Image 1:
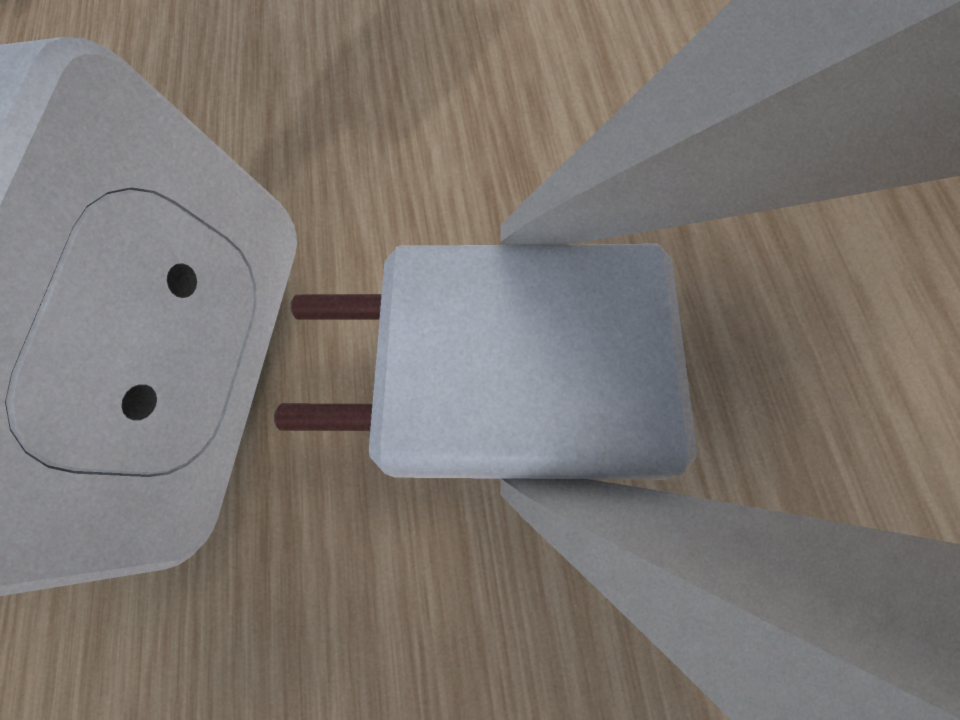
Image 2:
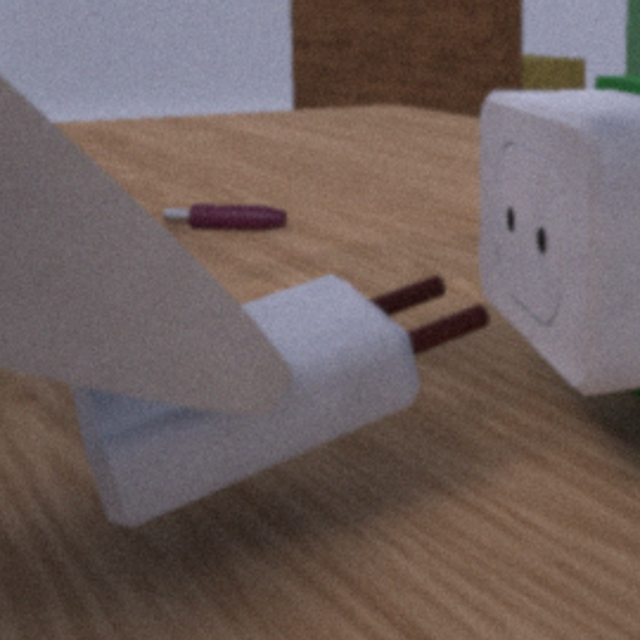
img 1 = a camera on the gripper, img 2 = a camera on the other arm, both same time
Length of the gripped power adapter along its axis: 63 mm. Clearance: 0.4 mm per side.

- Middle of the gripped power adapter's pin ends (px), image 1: [287, 359]
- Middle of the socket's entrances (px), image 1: [161, 339]
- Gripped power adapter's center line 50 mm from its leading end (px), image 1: [592, 359]
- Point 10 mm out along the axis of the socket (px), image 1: [215, 346]
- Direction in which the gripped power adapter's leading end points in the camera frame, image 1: [-1.00, 0.00, 0.03]
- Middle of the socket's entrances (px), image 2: [525, 229]
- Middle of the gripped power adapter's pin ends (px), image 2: [462, 298]
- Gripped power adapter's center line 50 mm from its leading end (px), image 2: [176, 409]
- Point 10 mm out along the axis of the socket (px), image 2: [474, 233]
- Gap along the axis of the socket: 12.7 mm
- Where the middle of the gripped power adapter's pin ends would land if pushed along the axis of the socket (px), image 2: [527, 291]
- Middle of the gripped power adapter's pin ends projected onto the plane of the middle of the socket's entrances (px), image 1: [225, 352]
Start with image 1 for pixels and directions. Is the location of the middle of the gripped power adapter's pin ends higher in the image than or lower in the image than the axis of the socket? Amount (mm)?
Lower, 0.8 mm
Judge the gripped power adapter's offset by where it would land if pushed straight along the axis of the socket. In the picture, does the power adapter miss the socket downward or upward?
It misses downward in the picture.
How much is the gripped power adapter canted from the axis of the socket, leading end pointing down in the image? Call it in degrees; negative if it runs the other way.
7
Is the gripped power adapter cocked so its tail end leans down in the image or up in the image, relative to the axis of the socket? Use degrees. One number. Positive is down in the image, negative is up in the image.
-7
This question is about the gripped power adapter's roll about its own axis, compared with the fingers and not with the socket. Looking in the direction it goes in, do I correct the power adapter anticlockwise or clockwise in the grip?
anticlockwise
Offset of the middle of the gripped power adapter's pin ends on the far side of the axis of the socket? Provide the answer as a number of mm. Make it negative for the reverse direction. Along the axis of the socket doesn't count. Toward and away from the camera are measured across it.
12.0
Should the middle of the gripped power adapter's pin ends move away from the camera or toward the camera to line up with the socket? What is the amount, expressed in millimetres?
Toward, 12.0 mm
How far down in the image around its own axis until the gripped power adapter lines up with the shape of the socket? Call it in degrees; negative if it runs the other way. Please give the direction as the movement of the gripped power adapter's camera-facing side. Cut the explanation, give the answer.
3
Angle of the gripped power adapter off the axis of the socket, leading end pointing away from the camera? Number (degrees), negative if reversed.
-14
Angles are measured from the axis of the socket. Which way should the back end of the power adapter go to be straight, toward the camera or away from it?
Toward the camera, by 14°.
